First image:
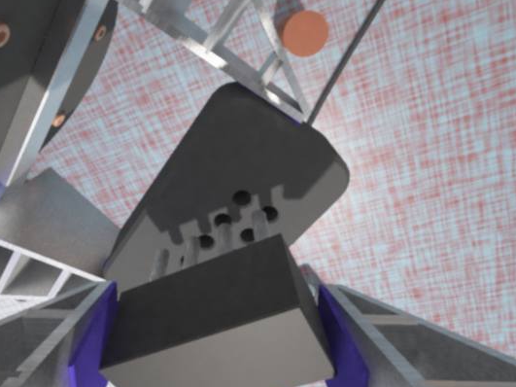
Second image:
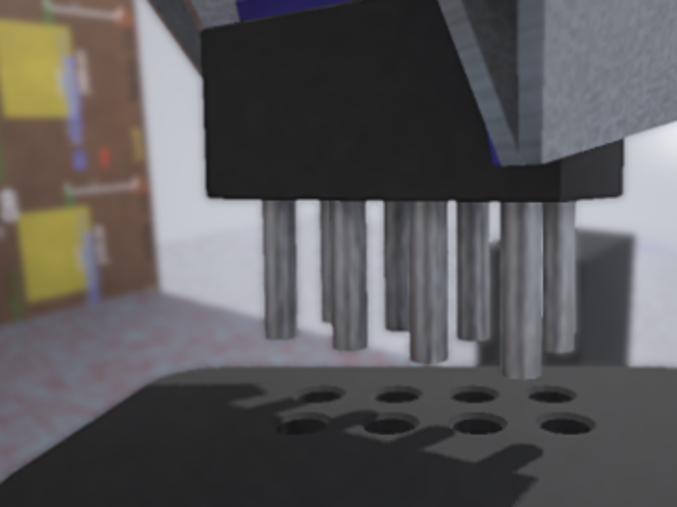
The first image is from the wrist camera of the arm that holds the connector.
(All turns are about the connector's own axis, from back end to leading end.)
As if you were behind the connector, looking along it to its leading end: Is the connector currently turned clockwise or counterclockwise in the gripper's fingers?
counterclockwise
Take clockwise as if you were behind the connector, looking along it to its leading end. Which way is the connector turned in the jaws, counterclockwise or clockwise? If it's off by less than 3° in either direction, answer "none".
counterclockwise
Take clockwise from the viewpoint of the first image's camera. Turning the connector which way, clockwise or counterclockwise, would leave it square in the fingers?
clockwise
